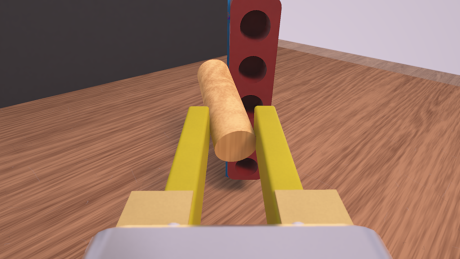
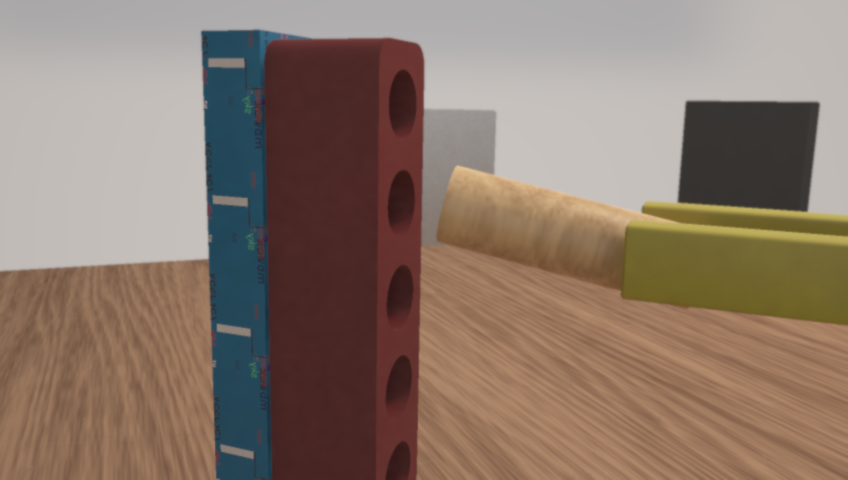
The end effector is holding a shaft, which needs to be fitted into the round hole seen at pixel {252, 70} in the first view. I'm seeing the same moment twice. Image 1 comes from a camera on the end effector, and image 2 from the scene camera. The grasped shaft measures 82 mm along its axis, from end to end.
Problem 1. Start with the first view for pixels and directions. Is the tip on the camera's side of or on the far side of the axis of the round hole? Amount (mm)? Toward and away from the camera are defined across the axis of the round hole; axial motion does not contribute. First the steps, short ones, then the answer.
The first view: tip at (213, 74), round hole at (252, 70)
The second view: tip at (447, 203), round hole at (401, 203)
Let g be the gap along the axis, d the offset away from the first view's camera, and s the offset to the right in the first view
s ≈ -33.9 mm
In the first view it looks -5.4 mm out along the axis: 0.31 g + 0.93 d + 0.21 s = -5.4
In the second view it looks 14.9 mm out along the axis: 0.92 g + 0.09 d + 0.39 s = 14.9
Solving: g = 31.4 mm, d = -8.6 mm
=> camera's side, 8.6 mm
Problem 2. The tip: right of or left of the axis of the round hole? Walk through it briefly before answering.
Tip at (213, 74), round hole at (252, 70)
Gap along the axis ≈ 31.5 mm
Pushed straight in, it lands at (215, 62)
Its miss has a component of 37.1 px left
Scale that way ≈ 1.09 px/mm
Offset = 37.1 / 1.09 = 34.0 mm
=> left
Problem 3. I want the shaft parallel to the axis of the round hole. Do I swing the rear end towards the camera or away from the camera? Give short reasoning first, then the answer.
If it were straight, the shaft would be seen about 19° from end-on
It's seen about 32° from end-on
Its rear end leans 32 - 19 = 13° away from the camera, so its tip points towards the camera
=> towards
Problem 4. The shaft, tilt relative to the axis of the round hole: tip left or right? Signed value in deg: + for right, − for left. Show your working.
Tip at (213, 74)
50 mm back along its center line: (225, 112)
If it were straight, that would be at (209, 99)
The difference has a component of 14.5 px right
At about 1.52 px/mm, that's 14.5 / 1.52 = 9.5 mm
Its rear end leans asin(9.5 / 50) = 11° that way, so its tip points left
=> -11
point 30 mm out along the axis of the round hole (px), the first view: (255, 81)
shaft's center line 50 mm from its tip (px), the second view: (597, 243)
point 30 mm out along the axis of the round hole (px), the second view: (475, 208)
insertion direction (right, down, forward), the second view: [-0.93, -0.09, 0.37]
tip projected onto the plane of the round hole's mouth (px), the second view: (361, 197)
